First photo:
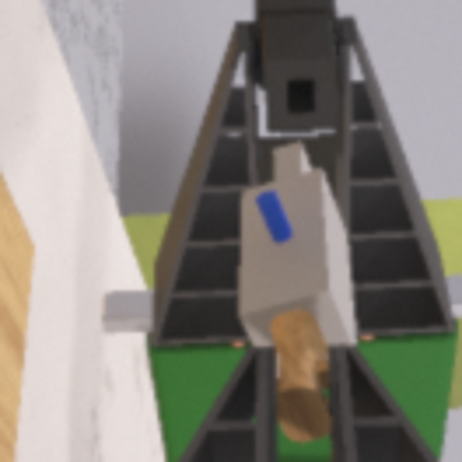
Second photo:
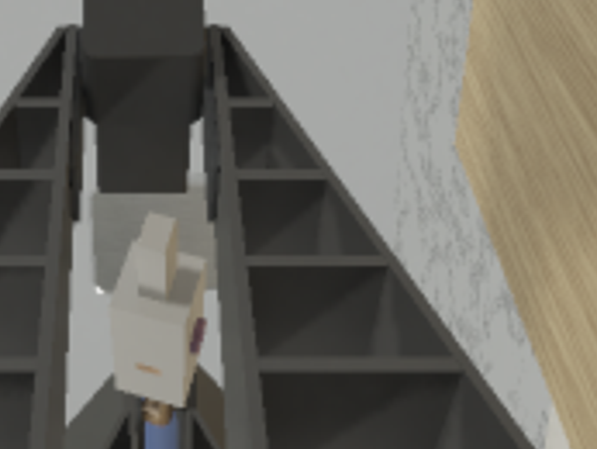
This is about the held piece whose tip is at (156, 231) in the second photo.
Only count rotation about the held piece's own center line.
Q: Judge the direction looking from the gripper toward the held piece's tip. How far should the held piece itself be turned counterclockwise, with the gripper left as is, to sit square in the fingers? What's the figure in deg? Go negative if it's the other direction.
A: -17.7
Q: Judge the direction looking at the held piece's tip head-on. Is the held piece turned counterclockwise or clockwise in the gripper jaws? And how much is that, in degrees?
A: 17.7 degrees clockwise
